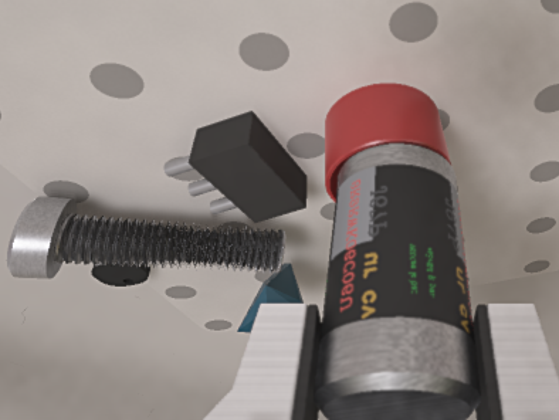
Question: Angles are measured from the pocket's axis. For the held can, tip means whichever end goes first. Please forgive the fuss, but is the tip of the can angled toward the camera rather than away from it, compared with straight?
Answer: No
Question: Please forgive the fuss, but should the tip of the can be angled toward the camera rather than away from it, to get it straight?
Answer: Yes
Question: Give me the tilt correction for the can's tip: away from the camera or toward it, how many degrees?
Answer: Toward the camera, 2°
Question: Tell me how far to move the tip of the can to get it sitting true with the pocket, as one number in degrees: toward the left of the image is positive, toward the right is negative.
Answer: 6°
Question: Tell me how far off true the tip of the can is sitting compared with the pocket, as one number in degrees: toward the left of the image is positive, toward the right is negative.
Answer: -6°
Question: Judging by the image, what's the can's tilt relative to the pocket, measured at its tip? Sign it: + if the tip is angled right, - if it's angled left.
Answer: 6°
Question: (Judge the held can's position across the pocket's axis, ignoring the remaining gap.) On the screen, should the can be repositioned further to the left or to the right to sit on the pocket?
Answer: It should be repositioned further to the left.
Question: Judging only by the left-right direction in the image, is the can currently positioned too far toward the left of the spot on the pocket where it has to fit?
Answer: No
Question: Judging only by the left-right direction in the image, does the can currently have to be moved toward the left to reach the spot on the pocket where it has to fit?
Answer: Yes
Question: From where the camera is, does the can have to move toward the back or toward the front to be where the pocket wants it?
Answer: back
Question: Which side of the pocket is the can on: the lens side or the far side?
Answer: the lens side
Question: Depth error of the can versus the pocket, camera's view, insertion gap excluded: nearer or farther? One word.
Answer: nearer
